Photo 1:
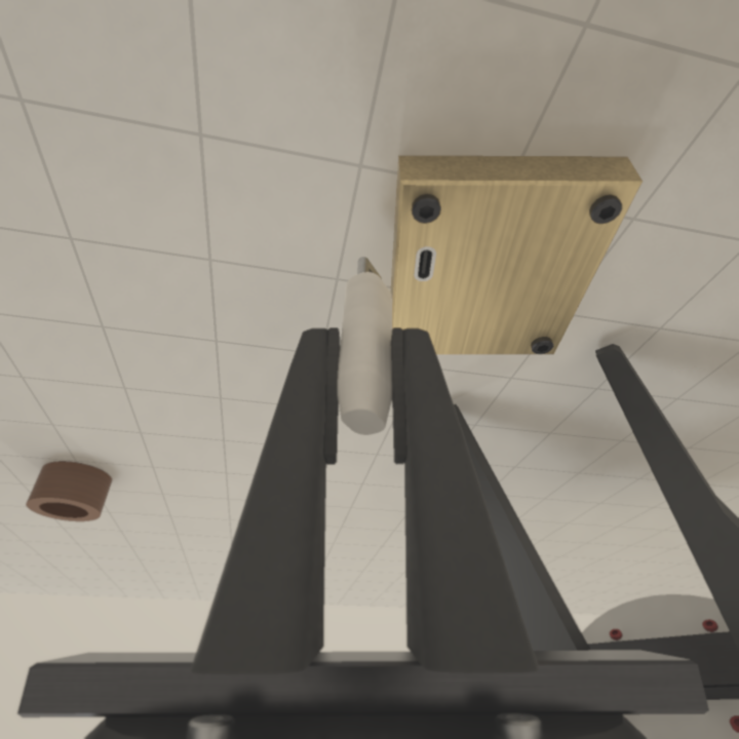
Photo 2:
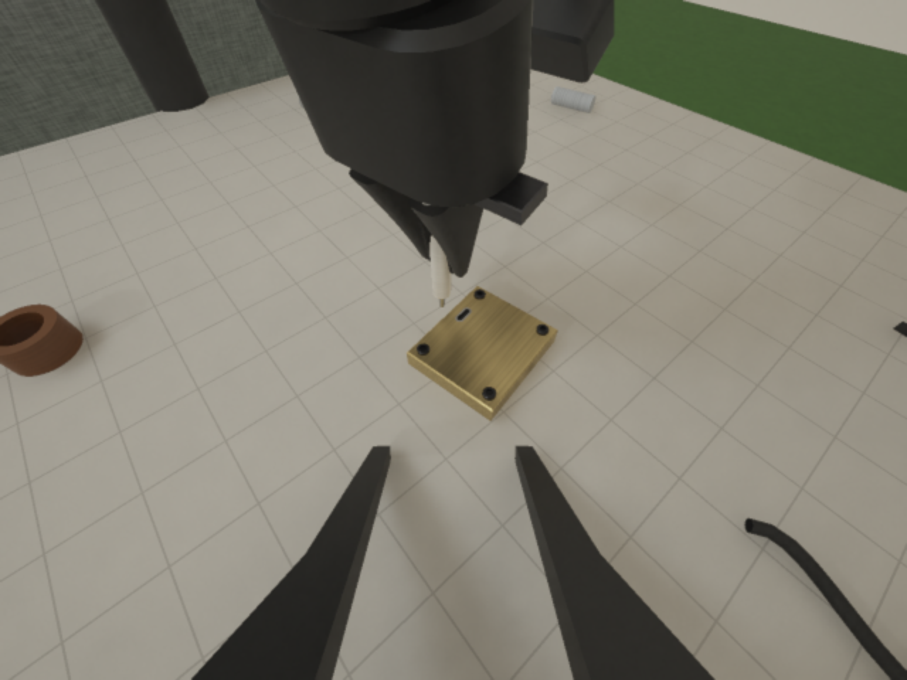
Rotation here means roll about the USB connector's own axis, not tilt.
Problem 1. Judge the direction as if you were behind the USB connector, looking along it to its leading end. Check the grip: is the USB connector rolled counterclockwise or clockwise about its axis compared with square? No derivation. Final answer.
counterclockwise
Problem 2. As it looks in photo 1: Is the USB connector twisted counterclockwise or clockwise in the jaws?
counterclockwise
